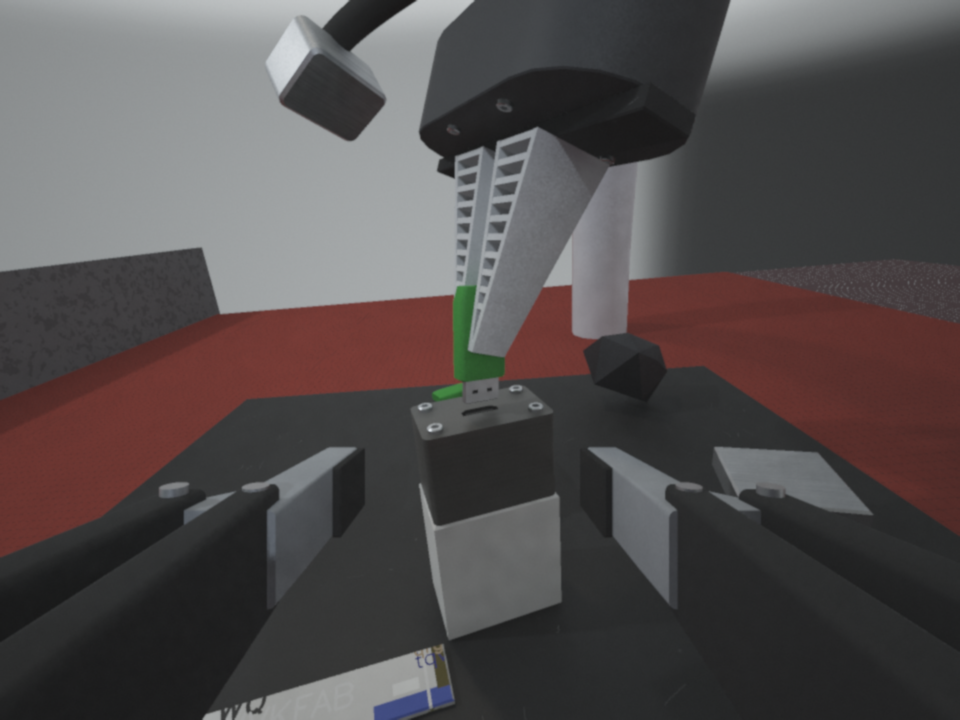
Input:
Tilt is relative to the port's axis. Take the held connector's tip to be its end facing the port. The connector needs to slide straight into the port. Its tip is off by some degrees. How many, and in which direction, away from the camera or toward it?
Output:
6 degrees, toward the camera.
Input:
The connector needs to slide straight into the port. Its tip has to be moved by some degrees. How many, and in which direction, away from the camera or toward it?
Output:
6 degrees, away from the camera.
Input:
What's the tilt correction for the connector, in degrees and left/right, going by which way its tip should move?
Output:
5° right
